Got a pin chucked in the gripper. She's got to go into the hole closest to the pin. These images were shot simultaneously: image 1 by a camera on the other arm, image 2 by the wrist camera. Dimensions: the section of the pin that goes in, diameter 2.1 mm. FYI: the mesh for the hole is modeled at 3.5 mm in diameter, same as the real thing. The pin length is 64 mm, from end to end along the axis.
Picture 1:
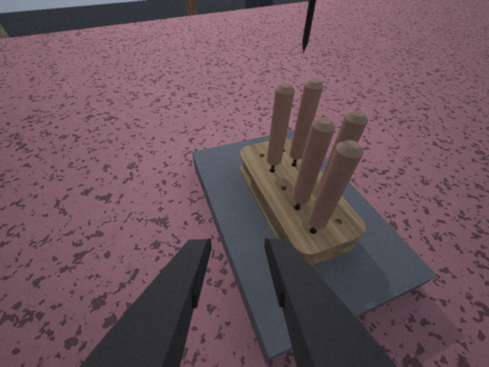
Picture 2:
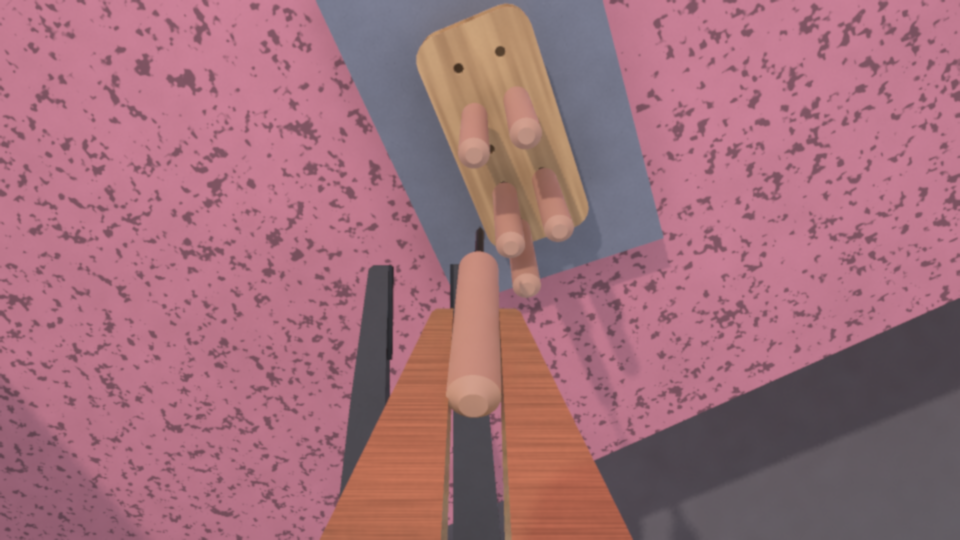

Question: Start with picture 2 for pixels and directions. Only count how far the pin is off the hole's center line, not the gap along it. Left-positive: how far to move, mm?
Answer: -3.6 mm

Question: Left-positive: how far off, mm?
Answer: 3.6 mm

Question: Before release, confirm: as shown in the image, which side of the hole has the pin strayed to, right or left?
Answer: Left

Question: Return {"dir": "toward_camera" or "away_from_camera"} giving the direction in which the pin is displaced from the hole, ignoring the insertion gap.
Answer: {"dir": "toward_camera"}
